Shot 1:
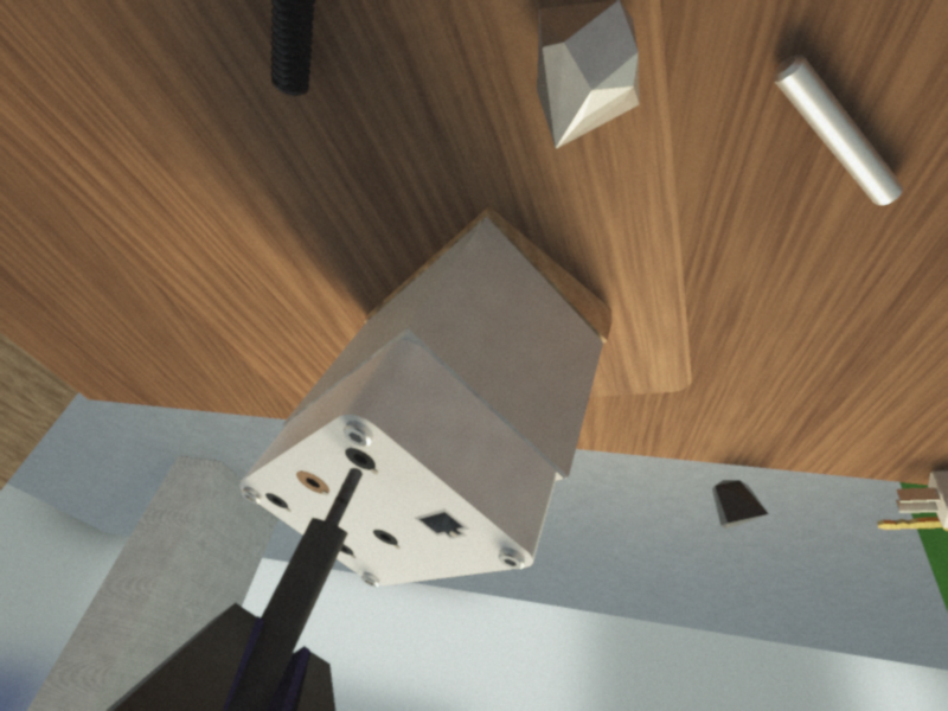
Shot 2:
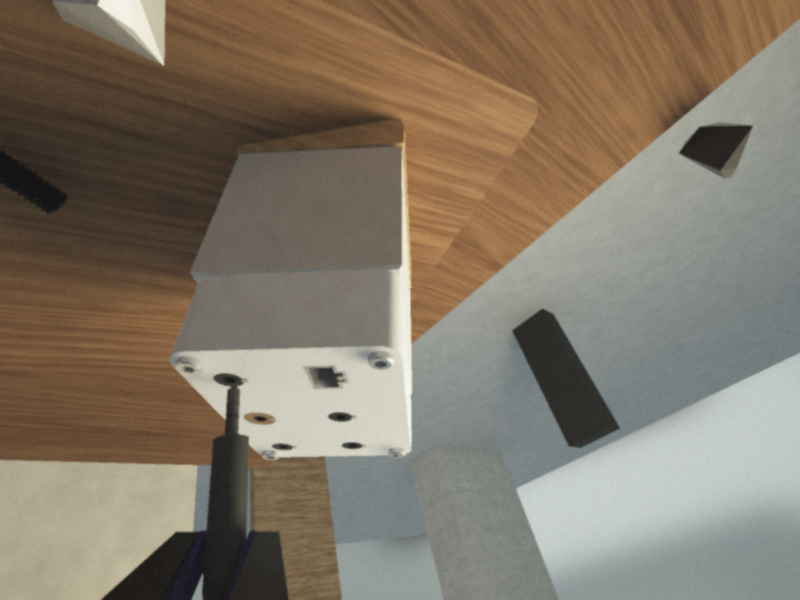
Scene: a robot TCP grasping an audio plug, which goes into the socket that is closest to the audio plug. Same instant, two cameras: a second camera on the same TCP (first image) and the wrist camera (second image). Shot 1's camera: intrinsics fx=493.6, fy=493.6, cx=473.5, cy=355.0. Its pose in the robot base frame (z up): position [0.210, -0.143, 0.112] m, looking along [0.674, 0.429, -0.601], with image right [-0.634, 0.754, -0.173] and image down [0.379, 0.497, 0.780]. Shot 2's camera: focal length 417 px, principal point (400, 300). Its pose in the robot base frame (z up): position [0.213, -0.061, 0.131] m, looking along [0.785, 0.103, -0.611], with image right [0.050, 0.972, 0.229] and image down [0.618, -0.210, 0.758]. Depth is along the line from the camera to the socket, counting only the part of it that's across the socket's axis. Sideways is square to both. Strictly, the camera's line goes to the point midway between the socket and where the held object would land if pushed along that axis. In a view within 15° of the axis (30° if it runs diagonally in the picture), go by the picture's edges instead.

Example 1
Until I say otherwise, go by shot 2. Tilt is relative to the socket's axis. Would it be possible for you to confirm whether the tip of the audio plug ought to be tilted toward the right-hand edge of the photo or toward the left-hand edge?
It ought to be tilted toward the right-hand edge.
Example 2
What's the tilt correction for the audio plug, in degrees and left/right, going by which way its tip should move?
11° right
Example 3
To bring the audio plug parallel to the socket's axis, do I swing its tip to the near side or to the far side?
far side
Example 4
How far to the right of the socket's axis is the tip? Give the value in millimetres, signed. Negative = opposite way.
1.9
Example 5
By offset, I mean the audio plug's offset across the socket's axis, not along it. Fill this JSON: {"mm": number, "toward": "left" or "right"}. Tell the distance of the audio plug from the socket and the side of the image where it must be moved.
{"mm": 1.9, "toward": "left"}
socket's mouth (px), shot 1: (360, 459)
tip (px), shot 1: (357, 469)
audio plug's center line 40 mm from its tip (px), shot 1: (267, 654)
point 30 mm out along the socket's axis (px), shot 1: (284, 578)
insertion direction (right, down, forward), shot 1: [0.34, -0.65, 0.68]
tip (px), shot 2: (233, 388)
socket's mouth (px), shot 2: (228, 380)
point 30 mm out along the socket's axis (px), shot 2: (196, 494)
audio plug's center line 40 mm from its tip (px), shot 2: (225, 552)
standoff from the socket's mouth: 1.8 mm
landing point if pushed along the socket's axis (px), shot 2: (235, 382)
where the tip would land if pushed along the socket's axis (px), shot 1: (361, 463)
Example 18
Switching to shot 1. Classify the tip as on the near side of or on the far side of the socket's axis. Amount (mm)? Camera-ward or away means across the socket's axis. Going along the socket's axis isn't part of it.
far side, 1.9 mm
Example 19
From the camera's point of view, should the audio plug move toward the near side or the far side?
Toward the near side.
